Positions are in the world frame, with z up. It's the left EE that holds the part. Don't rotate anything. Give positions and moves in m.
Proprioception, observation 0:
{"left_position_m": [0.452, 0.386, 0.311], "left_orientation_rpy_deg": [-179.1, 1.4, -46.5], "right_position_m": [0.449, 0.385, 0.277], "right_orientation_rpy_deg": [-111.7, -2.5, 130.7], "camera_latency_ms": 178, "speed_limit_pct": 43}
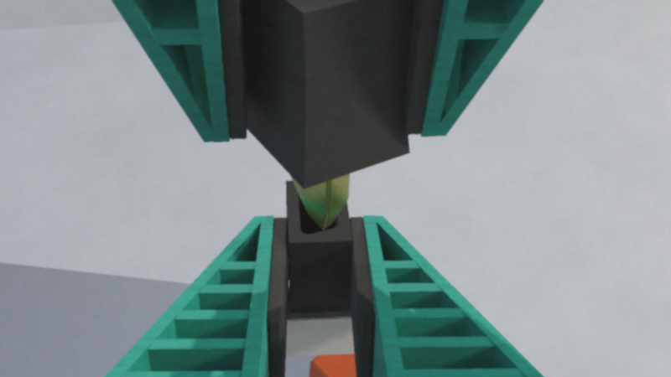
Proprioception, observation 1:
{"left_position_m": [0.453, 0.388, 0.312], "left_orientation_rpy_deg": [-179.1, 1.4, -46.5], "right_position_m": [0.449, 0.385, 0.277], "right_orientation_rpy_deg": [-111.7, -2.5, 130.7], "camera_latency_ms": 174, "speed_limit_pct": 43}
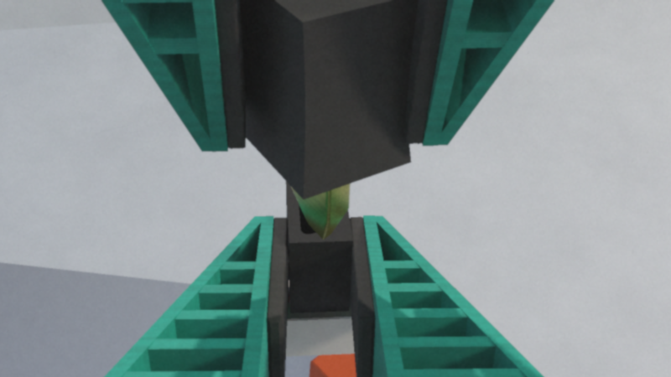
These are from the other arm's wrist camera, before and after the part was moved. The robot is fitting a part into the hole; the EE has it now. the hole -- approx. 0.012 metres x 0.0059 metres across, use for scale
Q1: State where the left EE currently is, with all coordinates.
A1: [0.453, 0.388, 0.312]
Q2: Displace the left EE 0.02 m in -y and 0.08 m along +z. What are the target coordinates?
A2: [0.453, 0.368, 0.392]
